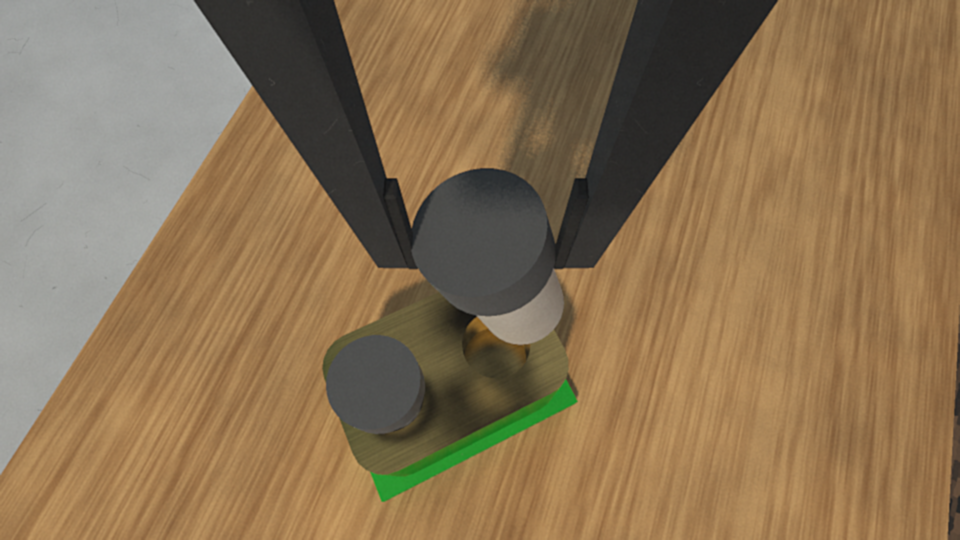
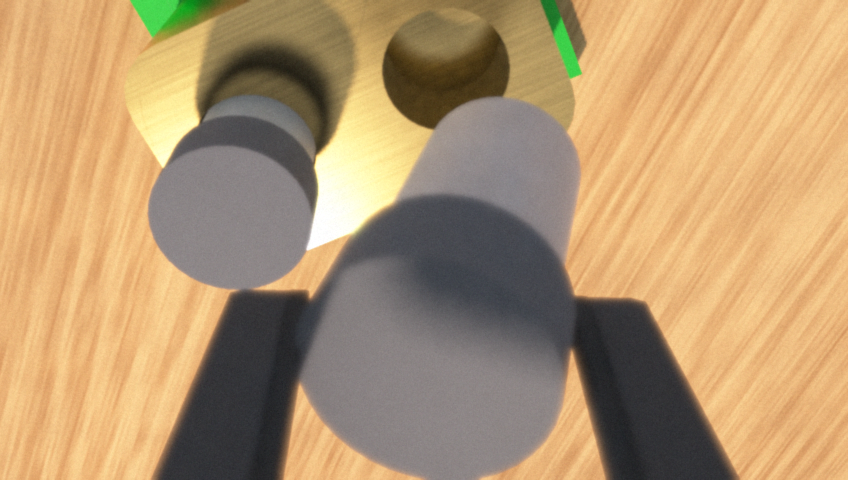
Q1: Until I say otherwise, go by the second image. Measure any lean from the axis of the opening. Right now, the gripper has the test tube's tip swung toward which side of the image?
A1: Right

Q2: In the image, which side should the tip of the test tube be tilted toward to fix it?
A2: Left

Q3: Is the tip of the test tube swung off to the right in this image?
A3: Yes.

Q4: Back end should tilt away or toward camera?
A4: away

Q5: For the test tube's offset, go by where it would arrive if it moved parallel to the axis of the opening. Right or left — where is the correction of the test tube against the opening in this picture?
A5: Left

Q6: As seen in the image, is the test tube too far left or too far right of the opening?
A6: Too far right
